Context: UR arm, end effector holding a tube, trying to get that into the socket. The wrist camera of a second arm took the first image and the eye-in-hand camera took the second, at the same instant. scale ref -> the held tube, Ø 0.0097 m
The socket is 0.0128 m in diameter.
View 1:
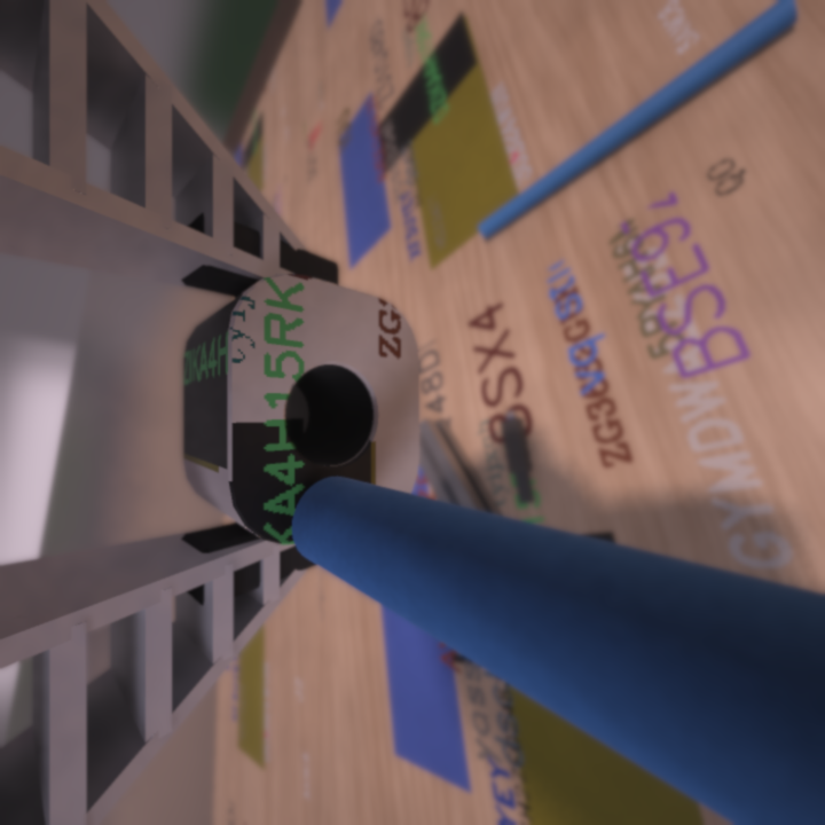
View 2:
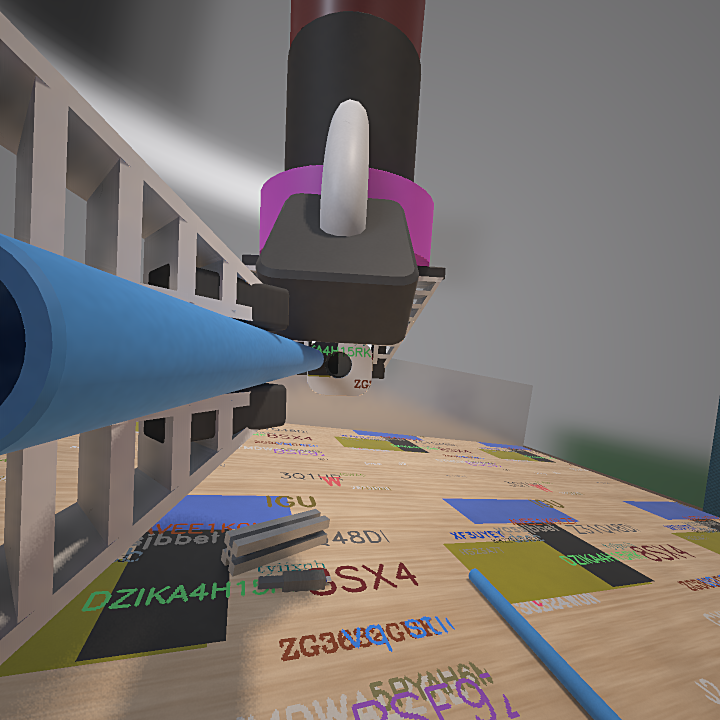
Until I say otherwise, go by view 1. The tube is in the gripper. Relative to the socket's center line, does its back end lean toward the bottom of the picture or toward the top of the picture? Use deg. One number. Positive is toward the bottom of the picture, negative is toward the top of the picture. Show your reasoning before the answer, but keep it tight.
Leading end at (332, 518)
30 mm back along its center line: (623, 638)
If it were straight, that would be at (623, 637)
The difference has a component of 1.4 px toward the bottom of the picture
At about 19.93 px/mm, that's 1.4 / 19.93 = 0.1 mm
Its back end leans asin(0.1 / 30) = 0° that way
So: 0
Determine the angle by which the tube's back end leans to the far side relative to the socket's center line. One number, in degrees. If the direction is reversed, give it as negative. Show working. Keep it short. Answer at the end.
If it were straight, the tube would be seen about 34° from end-on
It's seen about 35° from end-on
Its back end leans 35 - 34 = 1° to the far side, so its leading end points to the near side
So: 1
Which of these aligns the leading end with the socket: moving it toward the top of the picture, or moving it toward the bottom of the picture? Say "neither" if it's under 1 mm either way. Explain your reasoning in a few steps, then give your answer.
Leading end at (332, 518), socket at (335, 415)
Gap along the axis ≈ 2.6 mm
Pushed straight in, it lands at (320, 514)
Its miss has a component of 99.9 px toward the bottom of the picture
Scale that way ≈ 8.32 px/mm
Offset = 99.9 / 8.32 = 12.0 mm
So: Up
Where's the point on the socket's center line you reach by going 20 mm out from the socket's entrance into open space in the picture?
(463, 416)
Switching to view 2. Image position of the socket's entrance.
(338, 364)
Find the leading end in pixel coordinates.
(313, 359)
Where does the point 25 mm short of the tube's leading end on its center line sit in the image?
(306, 358)
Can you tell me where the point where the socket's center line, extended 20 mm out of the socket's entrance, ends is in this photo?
(337, 365)
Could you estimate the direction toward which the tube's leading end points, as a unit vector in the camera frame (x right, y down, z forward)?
[-0.04, 0.00, 1.00]
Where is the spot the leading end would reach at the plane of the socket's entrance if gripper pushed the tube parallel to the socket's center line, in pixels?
(314, 359)
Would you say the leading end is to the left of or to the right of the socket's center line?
Left
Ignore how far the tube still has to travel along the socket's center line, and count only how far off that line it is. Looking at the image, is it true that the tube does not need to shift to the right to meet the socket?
No
